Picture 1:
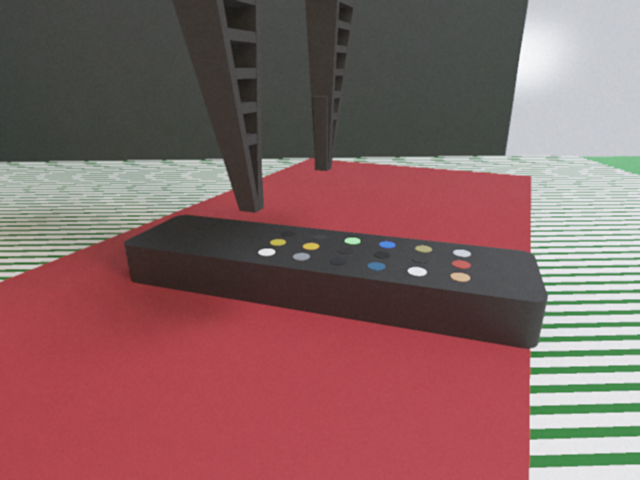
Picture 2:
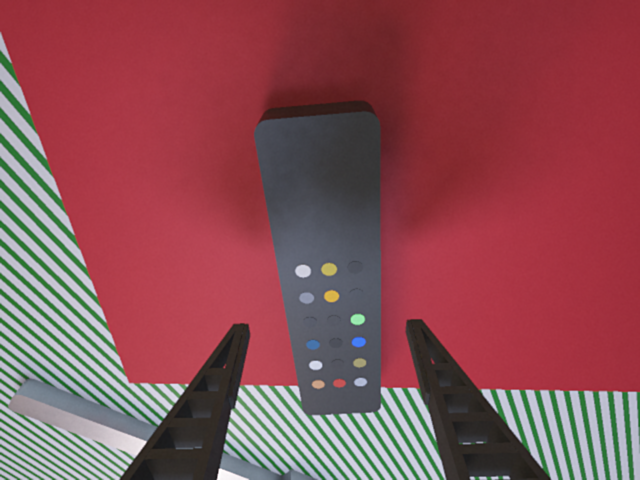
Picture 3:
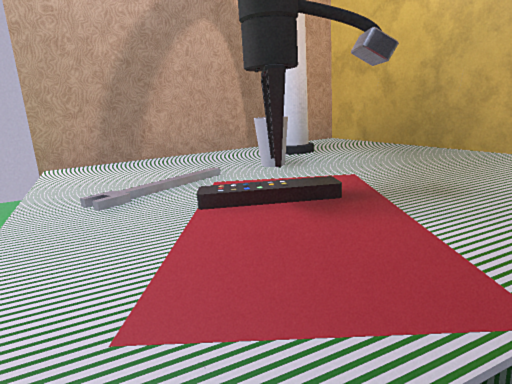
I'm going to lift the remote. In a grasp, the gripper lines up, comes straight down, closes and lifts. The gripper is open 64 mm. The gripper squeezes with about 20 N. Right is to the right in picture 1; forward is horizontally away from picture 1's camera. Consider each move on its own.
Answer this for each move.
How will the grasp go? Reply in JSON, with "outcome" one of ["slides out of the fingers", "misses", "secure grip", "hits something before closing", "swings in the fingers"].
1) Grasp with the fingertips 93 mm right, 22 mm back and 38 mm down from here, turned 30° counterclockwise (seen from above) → {"outcome": "slides out of the fingers"}
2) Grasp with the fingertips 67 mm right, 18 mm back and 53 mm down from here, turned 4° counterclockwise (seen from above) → {"outcome": "hits something before closing"}
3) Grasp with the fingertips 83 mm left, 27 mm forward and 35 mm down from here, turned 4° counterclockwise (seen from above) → {"outcome": "misses"}
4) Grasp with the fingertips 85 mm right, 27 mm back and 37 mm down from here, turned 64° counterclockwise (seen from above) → {"outcome": "hits something before closing"}
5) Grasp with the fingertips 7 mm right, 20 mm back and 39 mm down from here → {"outcome": "hits something before closing"}
